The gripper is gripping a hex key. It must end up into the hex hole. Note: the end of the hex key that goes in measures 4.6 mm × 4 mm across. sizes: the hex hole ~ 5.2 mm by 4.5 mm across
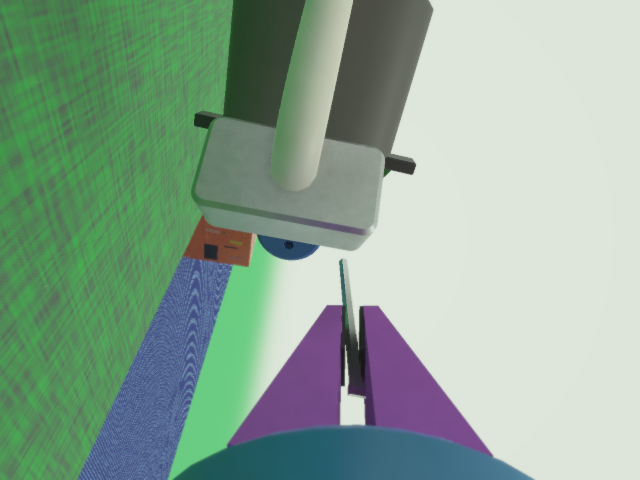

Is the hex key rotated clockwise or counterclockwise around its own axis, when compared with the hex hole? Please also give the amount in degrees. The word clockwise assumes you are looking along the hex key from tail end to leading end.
Can't tell exactly from this view: probably between 20° clockwise and 10° counterclockwise. I'd look again from closer, or from another side.
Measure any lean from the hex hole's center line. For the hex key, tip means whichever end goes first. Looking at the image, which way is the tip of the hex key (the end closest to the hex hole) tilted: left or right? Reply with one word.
left
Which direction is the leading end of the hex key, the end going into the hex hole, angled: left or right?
left
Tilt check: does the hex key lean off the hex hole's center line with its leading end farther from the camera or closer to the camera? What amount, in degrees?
Farther, 3°
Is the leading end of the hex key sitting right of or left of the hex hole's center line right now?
Right
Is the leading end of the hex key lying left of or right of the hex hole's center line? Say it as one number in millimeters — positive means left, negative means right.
-29
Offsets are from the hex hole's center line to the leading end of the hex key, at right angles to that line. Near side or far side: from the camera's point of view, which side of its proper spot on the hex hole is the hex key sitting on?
Far side
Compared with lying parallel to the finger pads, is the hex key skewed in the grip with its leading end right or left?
Left
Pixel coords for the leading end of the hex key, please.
(343,261)
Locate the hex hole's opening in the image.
(288,245)
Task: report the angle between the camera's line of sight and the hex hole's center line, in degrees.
29°
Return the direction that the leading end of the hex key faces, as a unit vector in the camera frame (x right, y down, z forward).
[0.00, -0.40, 0.92]
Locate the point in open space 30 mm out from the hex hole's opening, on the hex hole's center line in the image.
(280,277)
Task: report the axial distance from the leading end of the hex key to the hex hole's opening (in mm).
5 mm
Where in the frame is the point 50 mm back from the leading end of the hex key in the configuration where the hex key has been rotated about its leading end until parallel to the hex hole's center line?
(344,327)
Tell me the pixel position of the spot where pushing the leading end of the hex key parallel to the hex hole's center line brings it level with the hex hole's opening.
(343,256)
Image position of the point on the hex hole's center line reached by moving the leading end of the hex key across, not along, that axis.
(287,250)
